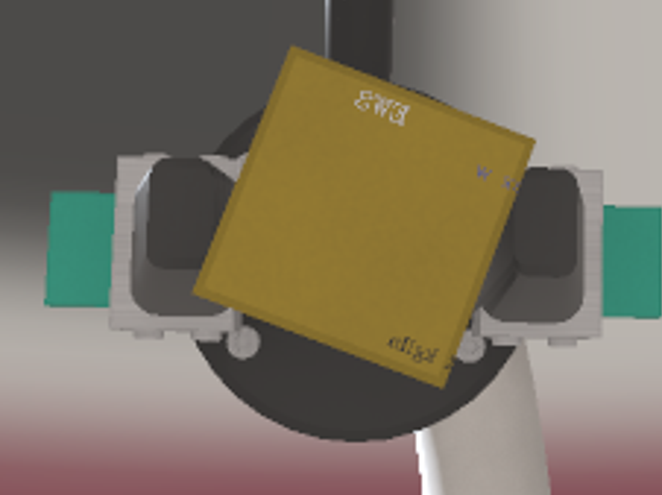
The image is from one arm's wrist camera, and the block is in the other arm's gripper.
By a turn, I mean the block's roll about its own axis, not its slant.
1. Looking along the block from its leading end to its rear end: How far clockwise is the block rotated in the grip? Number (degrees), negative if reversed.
19.5
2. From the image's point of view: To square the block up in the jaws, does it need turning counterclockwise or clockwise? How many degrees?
19.5 degrees counterclockwise
